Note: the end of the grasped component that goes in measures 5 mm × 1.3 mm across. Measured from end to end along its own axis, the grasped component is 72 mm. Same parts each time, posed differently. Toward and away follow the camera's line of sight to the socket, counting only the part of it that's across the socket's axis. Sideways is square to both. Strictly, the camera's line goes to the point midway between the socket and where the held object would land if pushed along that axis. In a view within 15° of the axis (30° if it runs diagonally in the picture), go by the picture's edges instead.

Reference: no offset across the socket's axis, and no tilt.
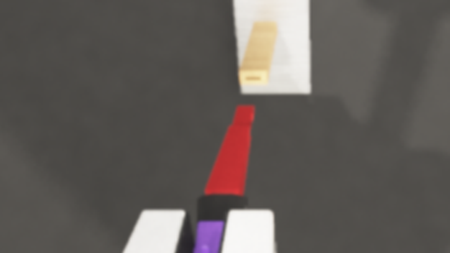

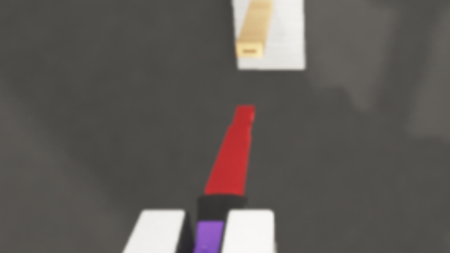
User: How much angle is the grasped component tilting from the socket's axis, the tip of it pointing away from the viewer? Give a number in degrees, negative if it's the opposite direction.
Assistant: 1
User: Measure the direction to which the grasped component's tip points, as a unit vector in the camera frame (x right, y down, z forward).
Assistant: [0.00, -0.47, 0.88]

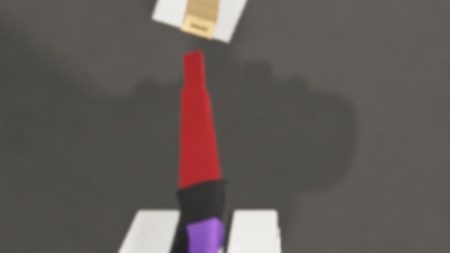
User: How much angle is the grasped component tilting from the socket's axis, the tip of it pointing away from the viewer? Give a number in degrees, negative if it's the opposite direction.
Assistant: -10
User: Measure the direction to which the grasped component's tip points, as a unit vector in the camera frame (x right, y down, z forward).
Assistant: [-0.20, -0.75, 0.64]

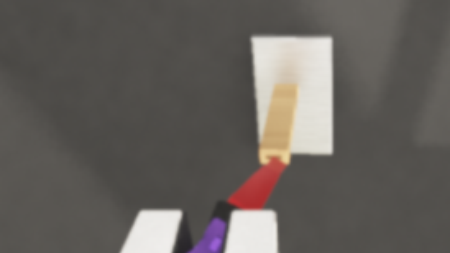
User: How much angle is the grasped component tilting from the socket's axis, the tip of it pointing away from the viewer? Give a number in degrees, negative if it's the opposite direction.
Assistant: 17
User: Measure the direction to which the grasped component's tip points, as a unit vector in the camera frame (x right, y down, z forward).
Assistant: [0.15, -0.17, 0.97]

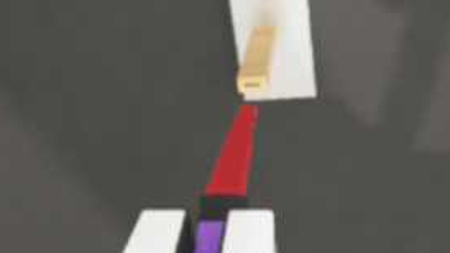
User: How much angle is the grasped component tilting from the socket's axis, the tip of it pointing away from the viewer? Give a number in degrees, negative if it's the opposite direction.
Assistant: 0
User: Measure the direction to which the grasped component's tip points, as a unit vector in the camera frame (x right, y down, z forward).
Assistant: [0.01, -0.47, 0.88]

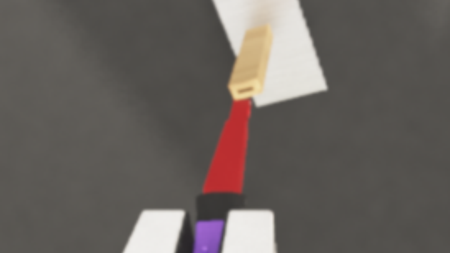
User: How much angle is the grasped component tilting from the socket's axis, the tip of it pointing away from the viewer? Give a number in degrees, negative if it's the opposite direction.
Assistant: -2
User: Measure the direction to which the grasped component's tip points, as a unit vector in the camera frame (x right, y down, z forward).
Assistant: [-0.01, -0.51, 0.86]

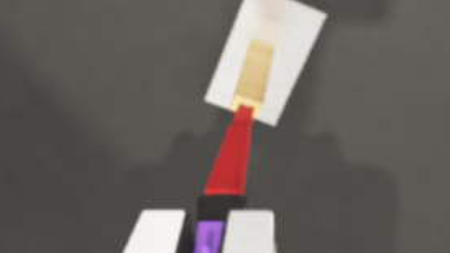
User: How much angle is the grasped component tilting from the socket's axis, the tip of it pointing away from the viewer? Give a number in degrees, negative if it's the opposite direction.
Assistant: 0
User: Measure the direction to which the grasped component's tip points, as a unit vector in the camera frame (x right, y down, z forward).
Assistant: [0.00, -0.47, 0.88]

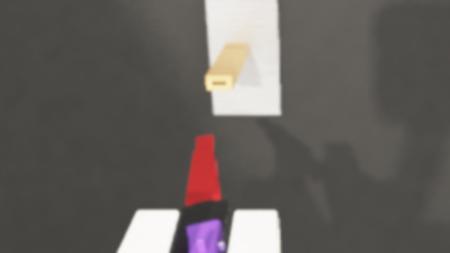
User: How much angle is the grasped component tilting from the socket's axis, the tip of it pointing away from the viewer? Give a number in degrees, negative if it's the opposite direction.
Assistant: 6
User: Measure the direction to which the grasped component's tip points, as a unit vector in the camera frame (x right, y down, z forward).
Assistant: [-0.20, -0.31, 0.93]
